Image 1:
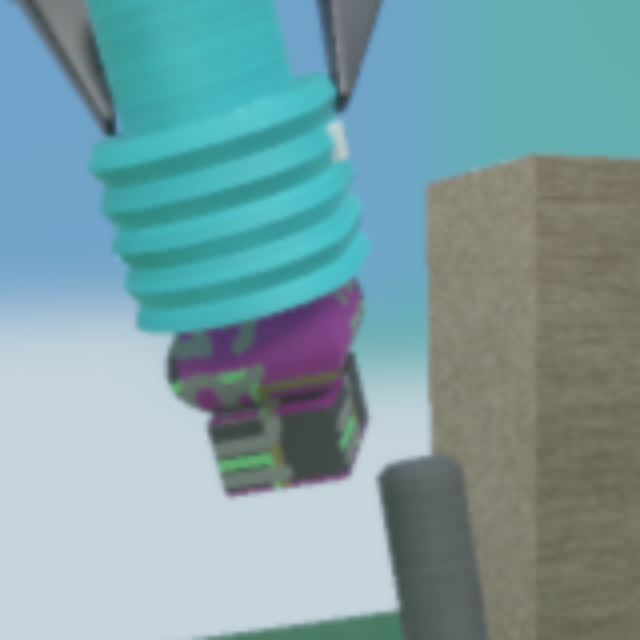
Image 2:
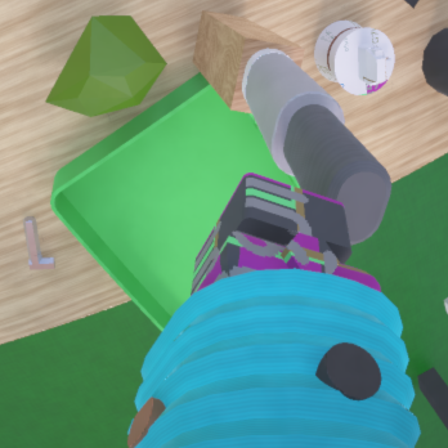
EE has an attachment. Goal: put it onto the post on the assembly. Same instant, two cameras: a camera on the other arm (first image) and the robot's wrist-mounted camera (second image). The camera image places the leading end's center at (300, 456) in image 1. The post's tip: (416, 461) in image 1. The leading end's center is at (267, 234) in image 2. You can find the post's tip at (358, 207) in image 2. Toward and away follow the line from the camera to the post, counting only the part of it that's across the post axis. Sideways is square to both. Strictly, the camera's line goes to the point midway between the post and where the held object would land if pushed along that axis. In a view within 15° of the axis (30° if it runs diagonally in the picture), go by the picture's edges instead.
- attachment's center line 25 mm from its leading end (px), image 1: (267, 328)
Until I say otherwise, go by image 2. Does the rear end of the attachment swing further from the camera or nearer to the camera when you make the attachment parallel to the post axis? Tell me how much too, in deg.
nearer, 11°
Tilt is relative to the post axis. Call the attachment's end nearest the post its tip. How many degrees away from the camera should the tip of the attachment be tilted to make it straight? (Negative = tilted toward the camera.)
11°
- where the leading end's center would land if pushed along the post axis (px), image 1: (305, 483)
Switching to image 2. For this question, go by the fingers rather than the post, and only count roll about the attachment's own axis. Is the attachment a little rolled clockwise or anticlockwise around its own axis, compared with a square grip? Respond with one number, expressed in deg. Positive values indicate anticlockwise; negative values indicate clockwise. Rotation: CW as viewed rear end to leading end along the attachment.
-22
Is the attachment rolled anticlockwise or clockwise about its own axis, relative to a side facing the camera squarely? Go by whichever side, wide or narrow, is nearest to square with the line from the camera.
clockwise
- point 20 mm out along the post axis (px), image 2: (386, 249)
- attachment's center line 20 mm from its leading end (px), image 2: (267, 306)
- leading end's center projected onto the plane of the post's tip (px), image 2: (264, 224)
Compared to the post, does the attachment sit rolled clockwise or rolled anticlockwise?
clockwise
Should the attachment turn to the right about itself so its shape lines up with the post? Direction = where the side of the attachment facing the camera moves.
no
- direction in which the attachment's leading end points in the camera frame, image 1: [0.27, 0.89, 0.38]
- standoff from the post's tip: 5.0 mm
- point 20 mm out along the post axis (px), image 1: (399, 355)
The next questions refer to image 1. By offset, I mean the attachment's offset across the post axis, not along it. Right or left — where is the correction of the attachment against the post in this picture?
Right
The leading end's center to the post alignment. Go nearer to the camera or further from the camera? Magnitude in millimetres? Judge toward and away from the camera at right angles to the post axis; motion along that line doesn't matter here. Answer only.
further, 6.7 mm
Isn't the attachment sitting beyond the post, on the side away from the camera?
No
